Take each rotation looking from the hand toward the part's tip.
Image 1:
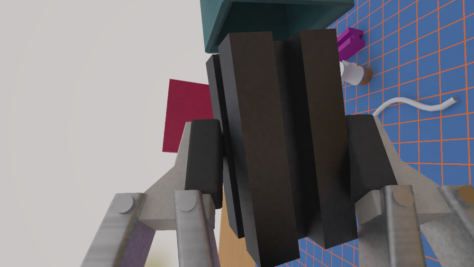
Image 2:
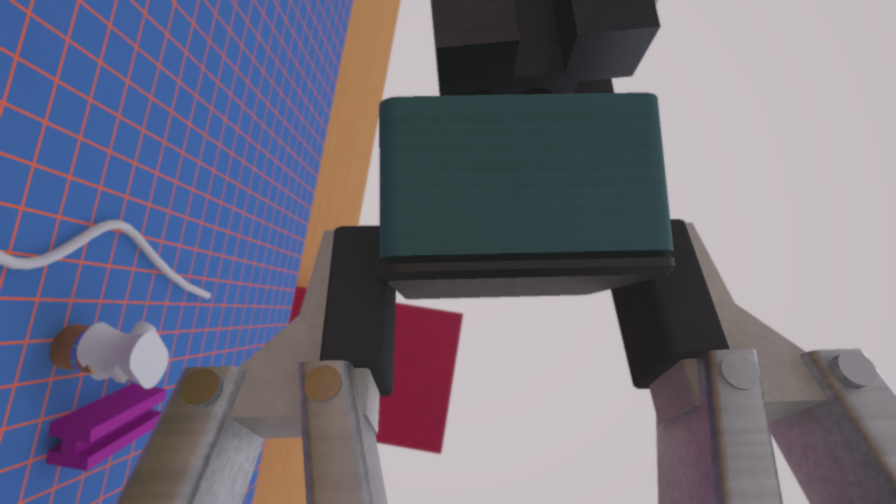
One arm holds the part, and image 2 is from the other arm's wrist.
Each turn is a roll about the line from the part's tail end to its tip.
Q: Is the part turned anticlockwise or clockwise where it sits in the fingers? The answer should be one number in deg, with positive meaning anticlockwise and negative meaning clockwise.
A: -18.6
